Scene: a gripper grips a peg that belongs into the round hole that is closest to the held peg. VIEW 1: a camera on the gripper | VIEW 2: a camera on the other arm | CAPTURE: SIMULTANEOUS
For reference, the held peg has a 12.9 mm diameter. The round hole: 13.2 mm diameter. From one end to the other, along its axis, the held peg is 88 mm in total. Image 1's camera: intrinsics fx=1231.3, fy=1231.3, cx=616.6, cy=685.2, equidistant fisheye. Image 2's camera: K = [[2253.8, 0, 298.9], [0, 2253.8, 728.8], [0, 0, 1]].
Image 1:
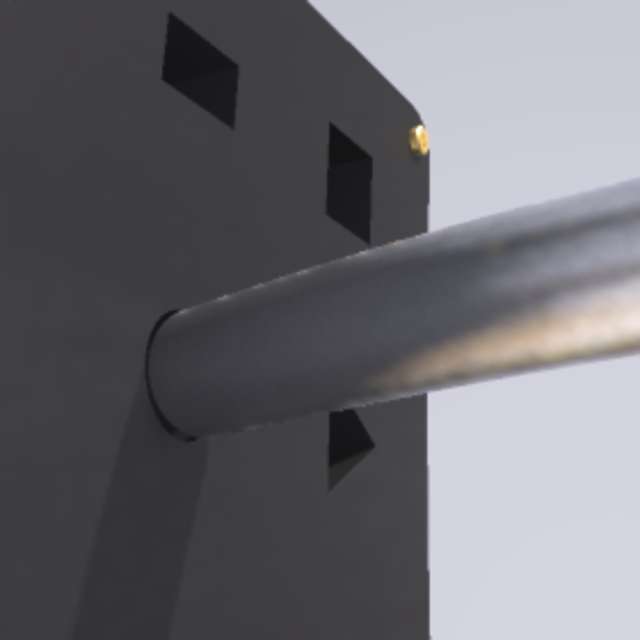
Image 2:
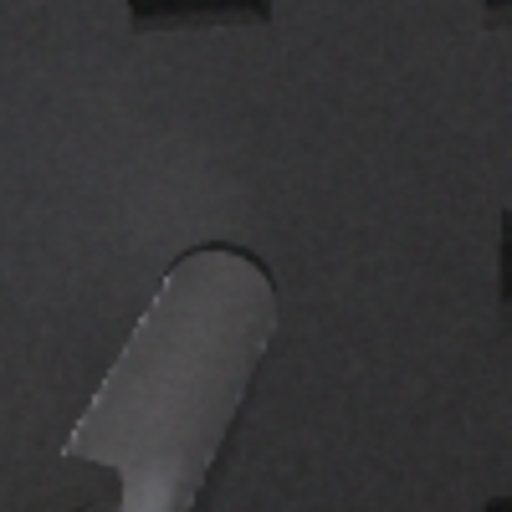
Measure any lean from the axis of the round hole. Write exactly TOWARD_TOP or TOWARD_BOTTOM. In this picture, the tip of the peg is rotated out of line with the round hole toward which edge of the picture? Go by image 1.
TOWARD_BOTTOM
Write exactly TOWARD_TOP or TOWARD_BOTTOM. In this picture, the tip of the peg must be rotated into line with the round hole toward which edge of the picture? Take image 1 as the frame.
TOWARD_TOP
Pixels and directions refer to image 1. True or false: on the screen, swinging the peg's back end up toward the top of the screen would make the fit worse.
True
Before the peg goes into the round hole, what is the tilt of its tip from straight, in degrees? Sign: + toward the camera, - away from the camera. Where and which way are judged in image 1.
-18°
